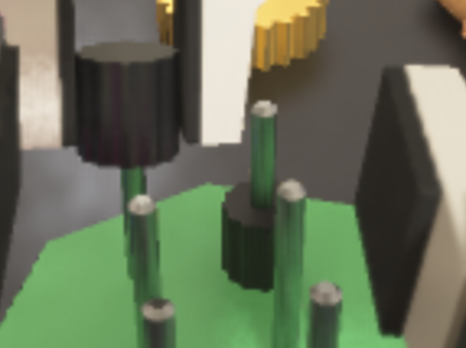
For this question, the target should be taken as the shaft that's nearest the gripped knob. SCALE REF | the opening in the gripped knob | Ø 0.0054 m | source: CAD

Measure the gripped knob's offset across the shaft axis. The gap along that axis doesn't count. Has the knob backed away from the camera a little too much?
No
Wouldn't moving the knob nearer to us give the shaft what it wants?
No
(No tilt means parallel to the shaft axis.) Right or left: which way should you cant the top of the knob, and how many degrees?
Left, 2.9 degrees
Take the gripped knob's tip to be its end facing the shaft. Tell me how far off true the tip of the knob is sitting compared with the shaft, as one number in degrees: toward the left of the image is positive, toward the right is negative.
2.9°
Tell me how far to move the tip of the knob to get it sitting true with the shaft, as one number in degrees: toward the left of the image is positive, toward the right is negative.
-2.9°
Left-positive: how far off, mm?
1.9 mm
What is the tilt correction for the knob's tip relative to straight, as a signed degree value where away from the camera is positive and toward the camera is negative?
+18.2°
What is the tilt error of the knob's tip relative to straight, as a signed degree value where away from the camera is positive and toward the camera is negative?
-18.2°
